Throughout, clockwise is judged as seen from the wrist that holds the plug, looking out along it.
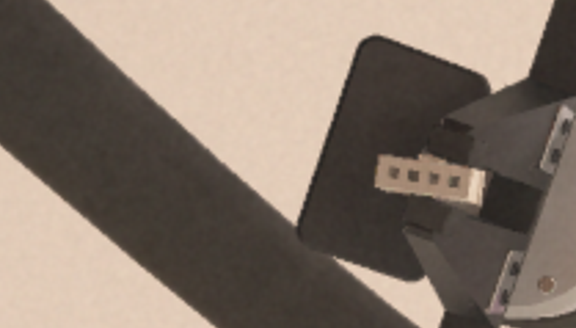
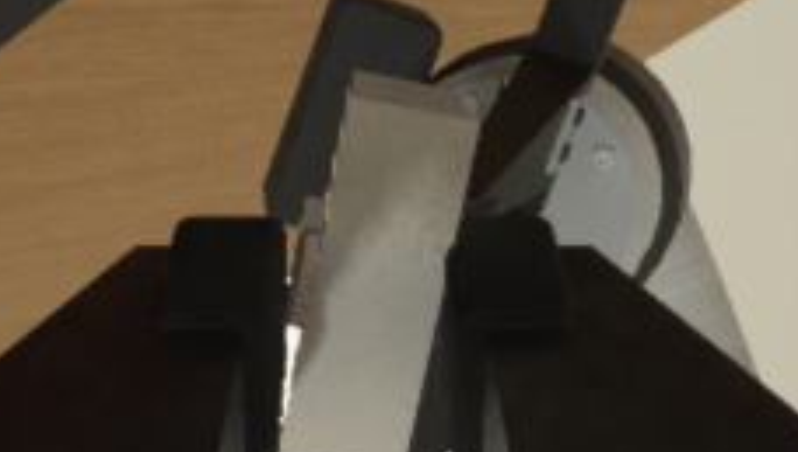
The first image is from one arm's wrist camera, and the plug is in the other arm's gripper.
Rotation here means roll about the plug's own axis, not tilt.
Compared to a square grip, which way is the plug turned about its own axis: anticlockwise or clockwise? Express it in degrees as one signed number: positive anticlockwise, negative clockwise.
-11.6
